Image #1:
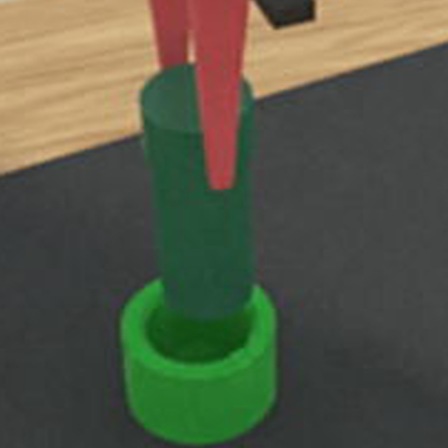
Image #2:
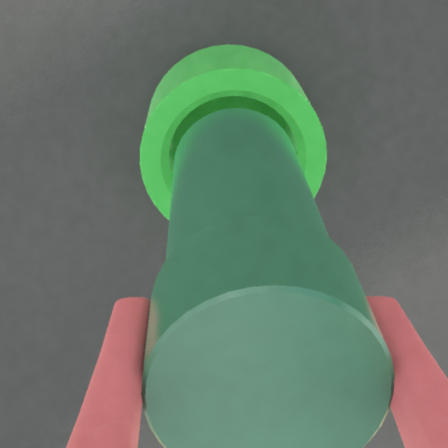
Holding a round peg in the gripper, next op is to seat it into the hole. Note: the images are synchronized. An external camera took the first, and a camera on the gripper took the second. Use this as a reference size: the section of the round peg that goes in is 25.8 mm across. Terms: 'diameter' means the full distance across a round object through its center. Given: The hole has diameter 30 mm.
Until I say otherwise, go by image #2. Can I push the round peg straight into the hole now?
No. Shift the round peg 3.4 mm away from the viewer. Then guide it straight in.
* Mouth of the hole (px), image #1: (198, 321)
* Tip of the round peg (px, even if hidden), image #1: (208, 291)
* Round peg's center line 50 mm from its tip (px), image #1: (199, 154)
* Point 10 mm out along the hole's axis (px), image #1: (197, 295)
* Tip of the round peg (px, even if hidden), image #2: (234, 163)
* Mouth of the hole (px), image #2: (233, 161)
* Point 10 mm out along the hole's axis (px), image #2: (235, 177)
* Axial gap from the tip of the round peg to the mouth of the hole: 9.9 mm
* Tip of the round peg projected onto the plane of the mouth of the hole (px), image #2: (232, 147)
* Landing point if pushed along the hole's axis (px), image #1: (209, 317)
